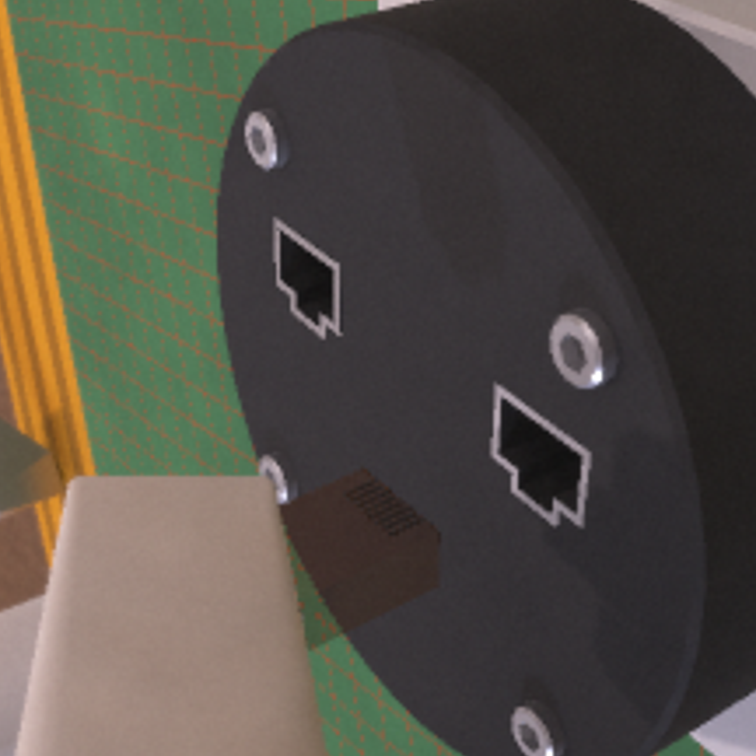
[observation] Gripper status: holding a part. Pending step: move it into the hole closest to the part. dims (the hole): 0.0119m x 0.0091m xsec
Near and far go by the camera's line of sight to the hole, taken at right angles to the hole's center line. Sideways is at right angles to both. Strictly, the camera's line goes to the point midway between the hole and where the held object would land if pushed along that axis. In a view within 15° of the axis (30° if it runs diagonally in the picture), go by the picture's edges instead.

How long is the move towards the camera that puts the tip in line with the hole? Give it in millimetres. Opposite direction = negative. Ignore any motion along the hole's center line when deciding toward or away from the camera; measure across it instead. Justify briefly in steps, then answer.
Tip at x=402, y=525, hole at x=538, y=454
Gap along the axis ≈ 13.5 mm
Pushed straight in, it lands at x=518, y=474
Its miss has a component of 26.1 px further from the camera
Scale that way ≈ 5.65 px/mm
Offset = 26.1 / 5.65 = 4.6 mm
=> 4.6

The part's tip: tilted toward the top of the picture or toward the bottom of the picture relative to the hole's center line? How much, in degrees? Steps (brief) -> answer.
Tip at x=402, y=525
30 mm back along its center line: x=108, y=658
If it were straight, that would be at x=101, y=644
The difference has a component of 15.6 px toward the bottom of the picture
At about 11.74 px/mm, that's 15.6 / 11.74 = 1.3 mm
Its back end leans asin(1.3 / 30) = 2° that way, so its tip points toward the top of the picture
=> 2 deg up

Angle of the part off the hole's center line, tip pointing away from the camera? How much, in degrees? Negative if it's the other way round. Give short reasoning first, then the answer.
If it were straight, the part would be seen about 63° from end-on
It's seen about 63° from end-on
Its back end leans 63 - 63 = 0°
=> 0

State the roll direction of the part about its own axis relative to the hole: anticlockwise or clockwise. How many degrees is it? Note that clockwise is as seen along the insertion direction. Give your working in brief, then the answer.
Across its tip, its midline runs from x=366, y=493 to x=441, y=558
Matched to the hole, that would run from x=366, y=493 to x=441, y=558
So it's rolled about 0°
=> 0 deg
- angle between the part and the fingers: 62 deg
